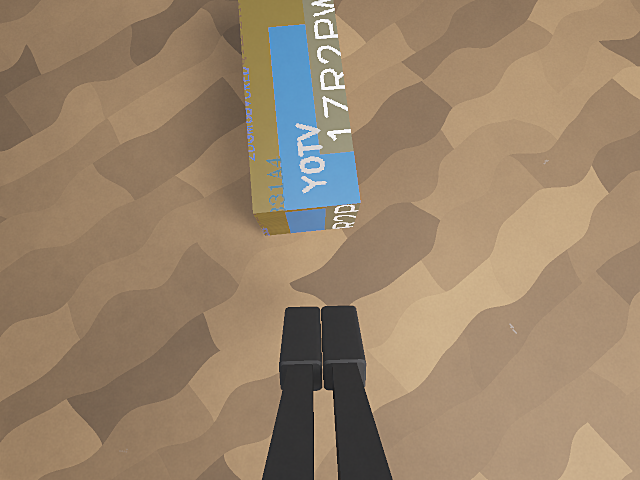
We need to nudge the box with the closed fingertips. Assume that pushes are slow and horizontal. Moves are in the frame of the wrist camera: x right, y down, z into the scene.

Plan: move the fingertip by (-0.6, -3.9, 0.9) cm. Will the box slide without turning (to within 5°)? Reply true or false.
true
